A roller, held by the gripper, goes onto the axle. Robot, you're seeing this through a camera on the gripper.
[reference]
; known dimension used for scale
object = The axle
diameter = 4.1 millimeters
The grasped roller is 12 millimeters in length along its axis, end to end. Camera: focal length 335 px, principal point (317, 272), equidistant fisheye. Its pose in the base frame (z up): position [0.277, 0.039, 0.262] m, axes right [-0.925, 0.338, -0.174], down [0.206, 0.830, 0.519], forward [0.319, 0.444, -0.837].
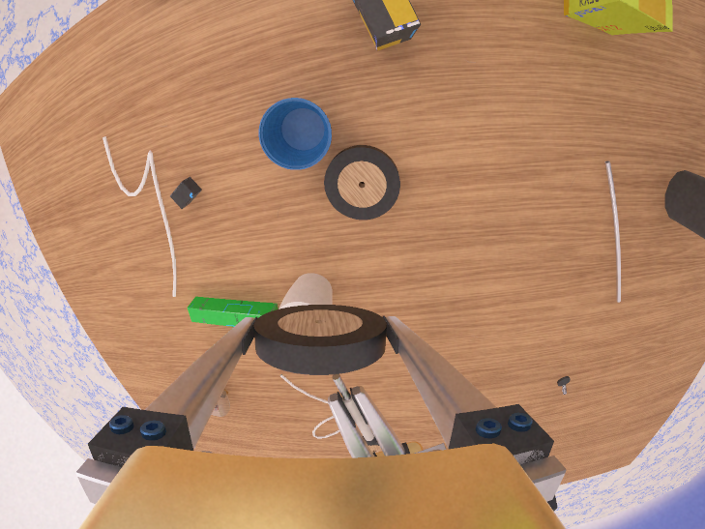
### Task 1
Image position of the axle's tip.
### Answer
(335, 376)
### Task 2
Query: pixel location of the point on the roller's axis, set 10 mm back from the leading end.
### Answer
(320, 326)
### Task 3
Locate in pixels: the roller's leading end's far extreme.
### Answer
(302, 327)
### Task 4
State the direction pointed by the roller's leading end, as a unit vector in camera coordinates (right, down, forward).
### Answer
[0.01, 0.99, 0.17]
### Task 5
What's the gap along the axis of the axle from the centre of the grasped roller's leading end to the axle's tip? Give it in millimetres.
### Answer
20.8 mm
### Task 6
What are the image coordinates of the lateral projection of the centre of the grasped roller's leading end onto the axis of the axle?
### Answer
(321, 349)
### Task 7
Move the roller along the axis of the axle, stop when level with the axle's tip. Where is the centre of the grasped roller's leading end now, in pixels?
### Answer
(334, 373)
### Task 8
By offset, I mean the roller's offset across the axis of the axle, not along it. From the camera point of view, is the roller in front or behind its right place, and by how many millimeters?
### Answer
Behind, 2.1 mm
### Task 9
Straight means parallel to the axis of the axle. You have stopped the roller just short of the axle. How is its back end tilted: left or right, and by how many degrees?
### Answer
Right, 25°
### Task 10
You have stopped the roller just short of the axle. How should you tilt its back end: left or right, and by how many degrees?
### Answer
Left, 25°
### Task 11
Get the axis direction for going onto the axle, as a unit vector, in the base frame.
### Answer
[0.00, 1.00, -0.08]
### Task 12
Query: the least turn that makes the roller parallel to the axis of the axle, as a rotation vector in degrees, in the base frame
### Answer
[-26, 1, 15]
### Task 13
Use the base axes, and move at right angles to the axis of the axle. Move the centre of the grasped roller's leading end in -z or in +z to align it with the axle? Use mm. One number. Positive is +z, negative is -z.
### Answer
+1.9
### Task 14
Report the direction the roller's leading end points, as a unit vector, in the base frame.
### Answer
[0.25, 0.90, 0.37]
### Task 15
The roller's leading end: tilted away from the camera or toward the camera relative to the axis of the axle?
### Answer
Toward
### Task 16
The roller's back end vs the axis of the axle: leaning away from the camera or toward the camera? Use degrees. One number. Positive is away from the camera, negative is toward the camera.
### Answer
+17
